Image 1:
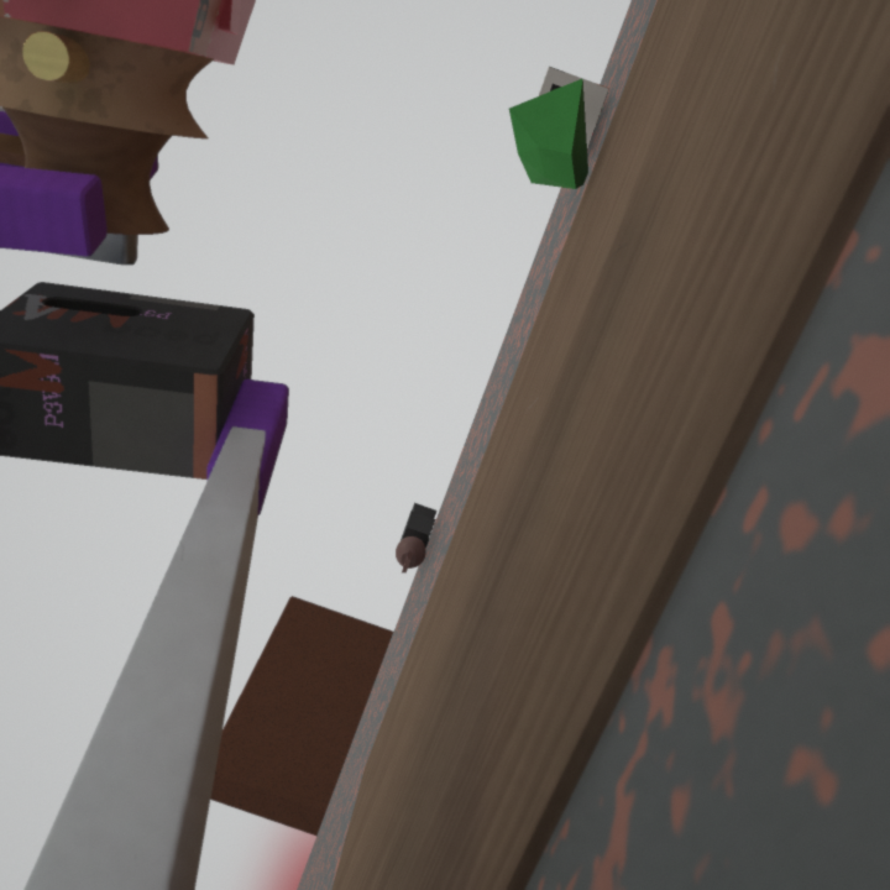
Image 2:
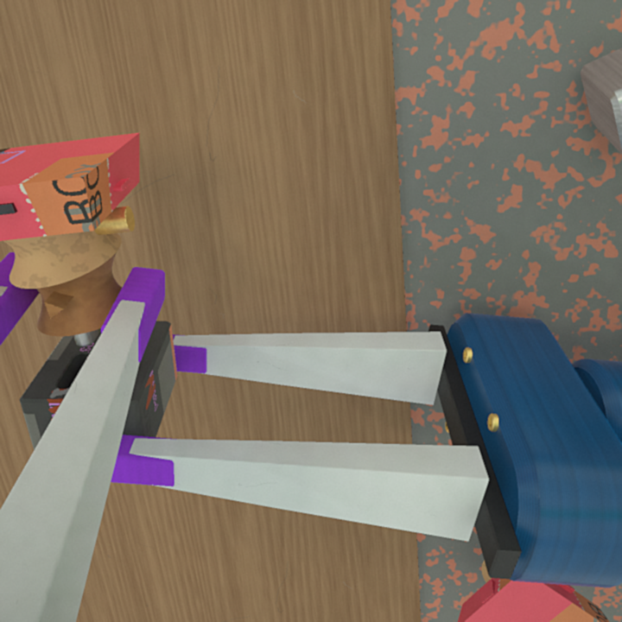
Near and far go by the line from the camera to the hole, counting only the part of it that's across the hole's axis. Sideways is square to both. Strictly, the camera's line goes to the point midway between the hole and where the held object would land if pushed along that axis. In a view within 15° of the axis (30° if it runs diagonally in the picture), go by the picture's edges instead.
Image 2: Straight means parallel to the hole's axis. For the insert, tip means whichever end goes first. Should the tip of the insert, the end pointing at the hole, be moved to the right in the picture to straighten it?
No

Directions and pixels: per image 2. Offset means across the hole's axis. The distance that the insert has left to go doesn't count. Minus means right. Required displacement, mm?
7.1 mm

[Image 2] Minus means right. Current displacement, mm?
-7.1 mm

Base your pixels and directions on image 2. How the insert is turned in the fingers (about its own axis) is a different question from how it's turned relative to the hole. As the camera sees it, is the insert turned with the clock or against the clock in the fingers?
with

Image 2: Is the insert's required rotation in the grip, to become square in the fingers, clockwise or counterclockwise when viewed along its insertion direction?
Counterclockwise

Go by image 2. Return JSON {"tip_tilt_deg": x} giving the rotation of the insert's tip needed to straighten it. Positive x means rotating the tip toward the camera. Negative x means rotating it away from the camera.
{"tip_tilt_deg": -5}

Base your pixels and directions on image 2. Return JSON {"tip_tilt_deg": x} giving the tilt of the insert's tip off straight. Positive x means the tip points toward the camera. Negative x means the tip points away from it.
{"tip_tilt_deg": 5}
